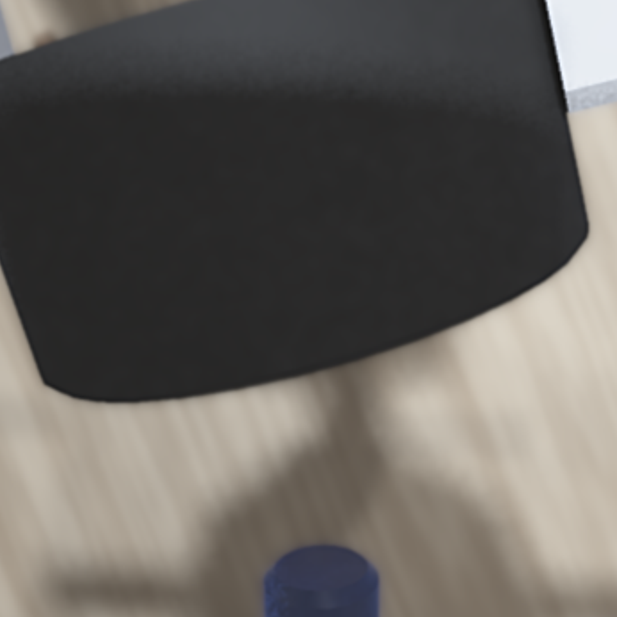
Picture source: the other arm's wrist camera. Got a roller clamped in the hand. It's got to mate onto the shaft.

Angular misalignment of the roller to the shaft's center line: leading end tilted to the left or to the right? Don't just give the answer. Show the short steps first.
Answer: Leading end at (317, 294)
20 mm back along its center line: (243, 29)
If it were straight, that would be at (311, 20)
The difference has a component of 68.0 px to the left
At about 14.11 px/mm, that's 68.0 / 14.11 = 4.8 mm
Its back end leans asin(4.8 / 20) = 14° that way, so its leading end points to the right
Answer: Right

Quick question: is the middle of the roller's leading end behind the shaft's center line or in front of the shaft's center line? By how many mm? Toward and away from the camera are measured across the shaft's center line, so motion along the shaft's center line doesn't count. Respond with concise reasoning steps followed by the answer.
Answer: Leading end at (317, 294), shaft at (321, 565)
Gap along the axis ≈ 22.5 mm
Pushed straight on, it lands at (323, 564)
Its miss has a component of 1.8 px away from the viewer
Scale that way ≈ 6.15 px/mm
Offset = 1.8 / 6.15 = 0.3 mm
Answer: 0.3 mm behind
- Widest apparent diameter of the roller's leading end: 566 px
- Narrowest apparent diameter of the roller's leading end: 123 px
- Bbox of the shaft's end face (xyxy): [274, 543, 368, 590]
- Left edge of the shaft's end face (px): (274, 567)
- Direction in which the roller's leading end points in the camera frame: [0.25, 0.94, 0.23]
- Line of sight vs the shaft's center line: 61 degrees
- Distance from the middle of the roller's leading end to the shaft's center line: 0.3 mm
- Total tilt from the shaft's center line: 14 degrees
